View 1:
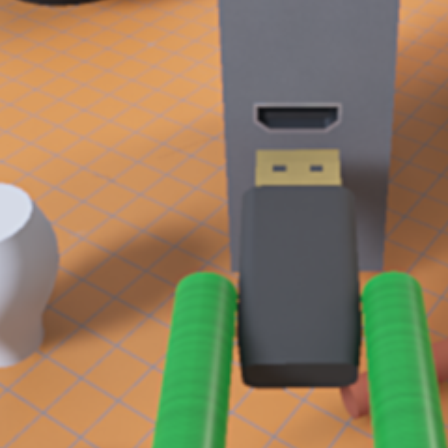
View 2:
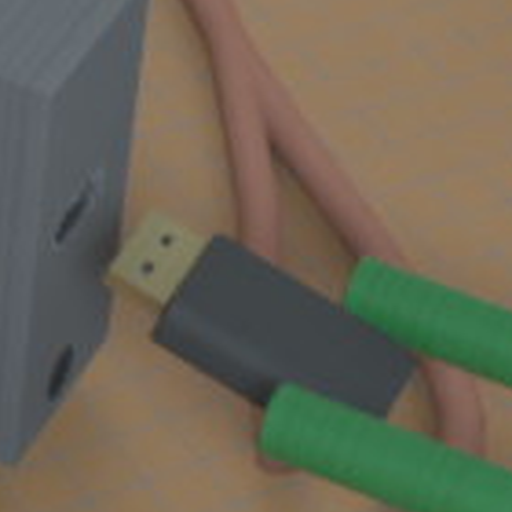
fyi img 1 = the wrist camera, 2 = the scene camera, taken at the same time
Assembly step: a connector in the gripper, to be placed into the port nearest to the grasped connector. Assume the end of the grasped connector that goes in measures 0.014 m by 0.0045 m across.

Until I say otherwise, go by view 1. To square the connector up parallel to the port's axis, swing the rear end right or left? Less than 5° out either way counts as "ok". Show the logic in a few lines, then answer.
Tip at (297, 157)
30 mm back along its center line: (299, 314)
If it were straight, that would be at (297, 280)
The difference has a component of 1.6 px right
At about 6.78 px/mm, that's 1.6 / 6.78 = 0.2 mm
Its rear end leans asin(0.2 / 30) = 0° that way
Answer: ok
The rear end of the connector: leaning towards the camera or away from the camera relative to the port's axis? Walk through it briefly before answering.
If it were straight, the connector would be seen about 36° from end-on
It's seen about 52° from end-on
Its rear end leans 52 - 36 = 16° away from the camera, so its tip points towards the camera
Answer: away
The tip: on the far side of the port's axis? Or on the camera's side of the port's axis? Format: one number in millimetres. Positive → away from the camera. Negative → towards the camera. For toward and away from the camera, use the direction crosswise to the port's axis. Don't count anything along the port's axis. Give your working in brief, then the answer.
View 1: tip at (297, 157), port at (297, 117)
View 2: tip at (123, 247), port at (78, 209)
Let g be the gap along the axis, d the offset away from view 1's camera, and s the offset to the right in view 1
s ≈ 0.0 mm
In view 1 it looks 6.8 mm out along the axis: 0.56 g + 0.83 d = 6.8
In view 2 it looks 7.2 mm out along the axis: 0.96 g + 0.19 d + 0.2 s = 7.2
Solving: g = 6.8 mm, d = 3.6 mm
Answer: 3.6
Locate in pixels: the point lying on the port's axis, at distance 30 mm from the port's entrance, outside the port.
(297, 230)
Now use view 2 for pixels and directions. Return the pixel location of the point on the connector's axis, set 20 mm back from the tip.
(255, 329)
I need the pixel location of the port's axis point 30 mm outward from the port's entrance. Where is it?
(291, 290)
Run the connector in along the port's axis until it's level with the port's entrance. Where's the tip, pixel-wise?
(76, 229)
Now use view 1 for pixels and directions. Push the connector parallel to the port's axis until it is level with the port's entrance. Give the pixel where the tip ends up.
(297, 134)
